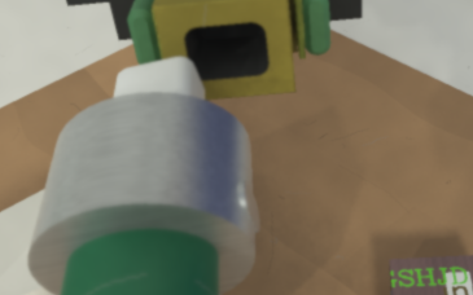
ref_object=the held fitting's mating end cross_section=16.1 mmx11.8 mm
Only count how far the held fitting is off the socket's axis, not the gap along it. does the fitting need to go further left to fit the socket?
no

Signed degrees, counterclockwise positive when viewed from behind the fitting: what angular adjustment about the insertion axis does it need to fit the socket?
-9

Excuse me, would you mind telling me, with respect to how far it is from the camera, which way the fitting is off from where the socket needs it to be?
Too far from the camera

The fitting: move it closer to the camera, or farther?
Closer

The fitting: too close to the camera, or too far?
Too far

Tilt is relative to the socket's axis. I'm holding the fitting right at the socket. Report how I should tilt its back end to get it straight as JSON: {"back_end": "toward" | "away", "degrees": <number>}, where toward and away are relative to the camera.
{"back_end": "toward", "degrees": 11}

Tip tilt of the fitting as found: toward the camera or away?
As found, the tip is tilted 11° toward the camera.

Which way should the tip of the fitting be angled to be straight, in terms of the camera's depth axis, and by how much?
Away from the camera, 11°

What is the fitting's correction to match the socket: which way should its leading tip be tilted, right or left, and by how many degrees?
Right, 5 degrees
